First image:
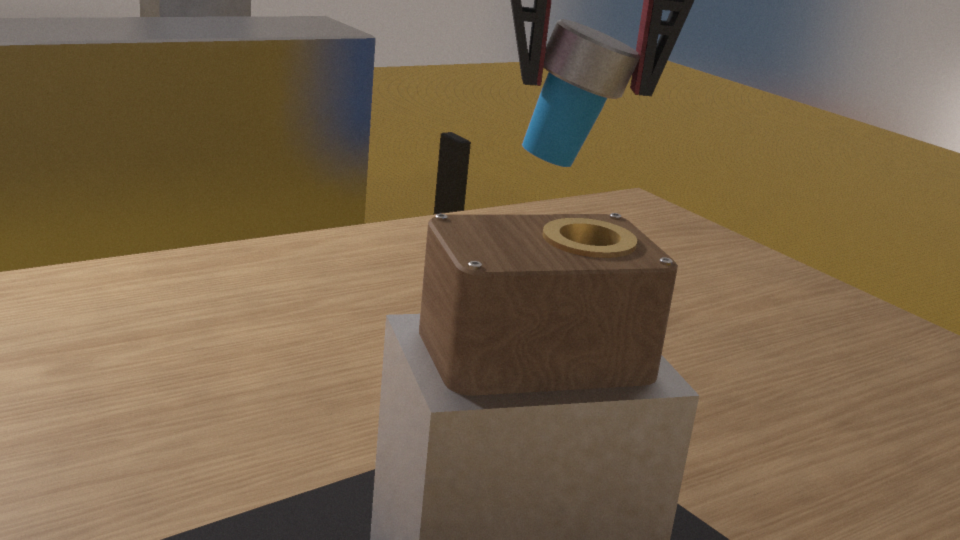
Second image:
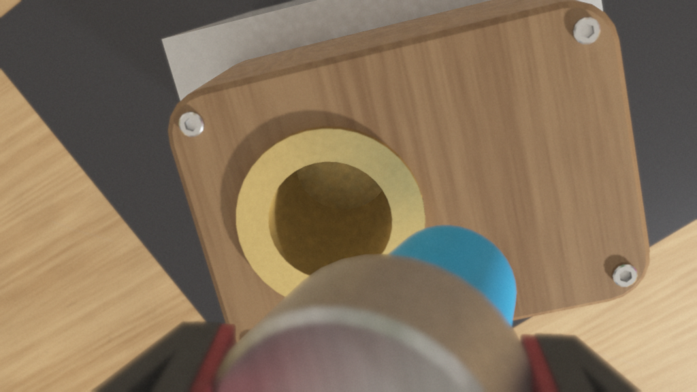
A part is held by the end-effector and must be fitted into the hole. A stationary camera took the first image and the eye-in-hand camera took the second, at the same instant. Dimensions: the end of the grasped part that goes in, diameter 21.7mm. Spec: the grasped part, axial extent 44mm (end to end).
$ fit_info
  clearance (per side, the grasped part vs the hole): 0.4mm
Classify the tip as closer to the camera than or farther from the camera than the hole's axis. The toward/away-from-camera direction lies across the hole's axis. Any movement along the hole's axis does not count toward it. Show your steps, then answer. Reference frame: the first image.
The first image: tip at (546, 154), hole at (590, 234)
The second image: tip at (450, 287), hole at (330, 222)
Let g be the gap along the axis, d the offset away from the first image's camera, and s the offset to the right in the first image
s ≈ -19.1 mm
In the first image it looks 25.4 mm out along the axis: 0.94 g + 0.34 d + 0.01 s = 25.4
In the second image it looks 5.4 mm out along the axis: 0.32 g + 0.95 d + 0.05 s = 5.4
Solving: g = 28.2 mm, d = -2.8 mm
=> closer
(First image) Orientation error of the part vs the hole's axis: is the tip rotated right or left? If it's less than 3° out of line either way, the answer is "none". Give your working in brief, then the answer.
Tip at (546, 154)
30 mm back along its center line: (582, 75)
If it were straight, that would be at (557, 69)
The difference has a component of 24.9 px right
At about 2.95 px/mm, that's 24.9 / 2.95 = 8.4 mm
Its rear end leans asin(8.4 / 30) = 16° that way, so its tip points left
=> left
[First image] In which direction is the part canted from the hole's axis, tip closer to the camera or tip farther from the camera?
closer
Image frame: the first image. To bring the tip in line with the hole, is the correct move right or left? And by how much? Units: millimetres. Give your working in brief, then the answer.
Tip at (546, 154), hole at (590, 234)
Gap along the axis ≈ 28.2 mm
Pushed straight in, it lands at (537, 230)
Its miss has a component of 53.1 px left
Scale that way ≈ 2.78 px/mm
Offset = 53.1 / 2.78 = 19.1 mm
=> right, 19.1 mm
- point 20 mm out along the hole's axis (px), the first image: (598, 181)
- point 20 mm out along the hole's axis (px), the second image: (320, 262)
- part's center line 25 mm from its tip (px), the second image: (404, 367)
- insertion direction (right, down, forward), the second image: [0.05, -0.28, 0.96]
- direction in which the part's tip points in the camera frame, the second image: [0.33, -0.26, 0.91]
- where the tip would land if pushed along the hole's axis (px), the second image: (437, 225)
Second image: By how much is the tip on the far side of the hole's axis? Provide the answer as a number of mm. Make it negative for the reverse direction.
0.3
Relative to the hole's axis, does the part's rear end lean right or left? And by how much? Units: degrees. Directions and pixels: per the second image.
left, 17°
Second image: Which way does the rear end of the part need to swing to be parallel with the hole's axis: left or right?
right
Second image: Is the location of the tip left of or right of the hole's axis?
right
